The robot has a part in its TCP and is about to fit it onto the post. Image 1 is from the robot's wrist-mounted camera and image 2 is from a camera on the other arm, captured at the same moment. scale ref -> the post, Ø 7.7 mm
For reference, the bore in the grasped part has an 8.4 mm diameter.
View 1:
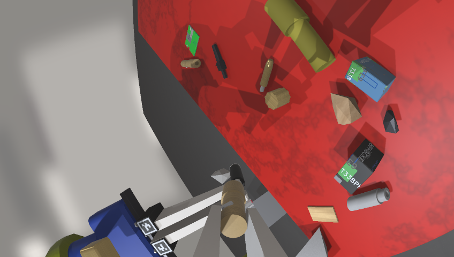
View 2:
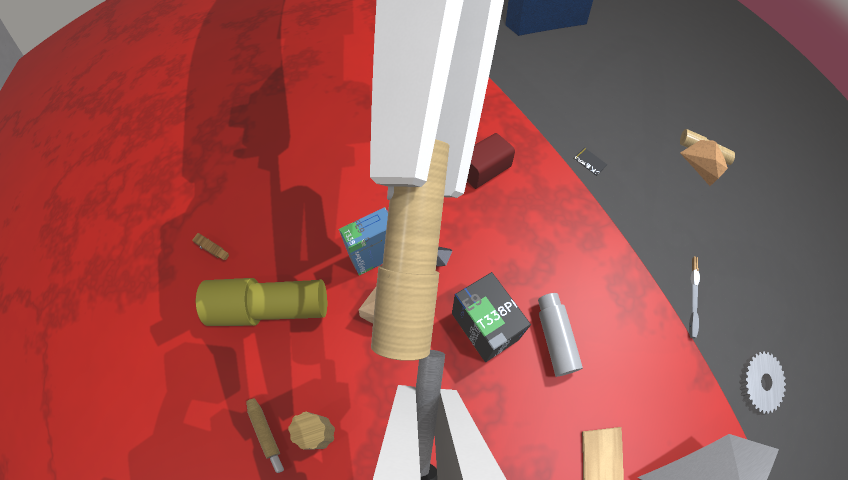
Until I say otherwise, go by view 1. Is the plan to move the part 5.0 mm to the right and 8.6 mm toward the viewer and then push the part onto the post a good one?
Not yet. That move goes the wrong way. Swing the part's tail end 2° to the right, pivoting on its leading end. Shift the part 5.0 mm to the right and 8.6 mm away from the viewer. Then push it straight on.
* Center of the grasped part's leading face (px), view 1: (233, 190)
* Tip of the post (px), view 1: (240, 198)
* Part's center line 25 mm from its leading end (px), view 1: (233, 201)
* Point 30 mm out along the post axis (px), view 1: (243, 213)
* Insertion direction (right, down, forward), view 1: [0.00, -0.03, 1.00]
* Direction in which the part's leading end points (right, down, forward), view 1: [0.03, -0.05, 1.00]
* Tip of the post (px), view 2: (432, 353)
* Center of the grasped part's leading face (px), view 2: (400, 350)
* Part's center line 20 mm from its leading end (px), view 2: (407, 284)
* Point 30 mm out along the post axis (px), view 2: (444, 255)
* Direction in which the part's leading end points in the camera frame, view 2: [-0.11, 0.99, 0.05]
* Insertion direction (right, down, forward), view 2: [-0.11, 0.99, 0.01]
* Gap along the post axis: 0.5 mm
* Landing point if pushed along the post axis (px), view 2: (400, 351)
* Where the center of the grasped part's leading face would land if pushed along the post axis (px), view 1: (233, 189)

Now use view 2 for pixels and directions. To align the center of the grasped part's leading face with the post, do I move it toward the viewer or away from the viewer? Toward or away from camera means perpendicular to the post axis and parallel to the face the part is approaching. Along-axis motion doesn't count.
Away

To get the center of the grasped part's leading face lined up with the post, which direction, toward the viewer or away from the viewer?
Away
